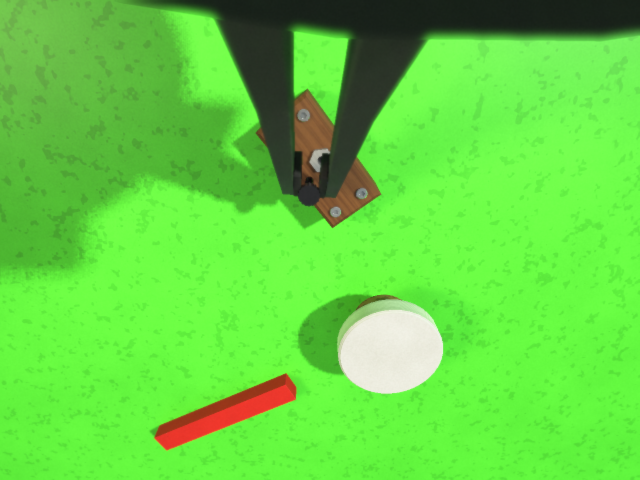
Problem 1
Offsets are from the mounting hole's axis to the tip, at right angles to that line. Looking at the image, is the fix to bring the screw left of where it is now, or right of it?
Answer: The fix is to bring it right.
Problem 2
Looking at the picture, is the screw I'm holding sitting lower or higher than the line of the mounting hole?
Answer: lower
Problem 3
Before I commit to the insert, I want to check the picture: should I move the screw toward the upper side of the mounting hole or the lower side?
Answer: Move it toward the upper side in the picture.
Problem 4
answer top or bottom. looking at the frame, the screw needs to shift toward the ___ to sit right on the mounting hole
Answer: top
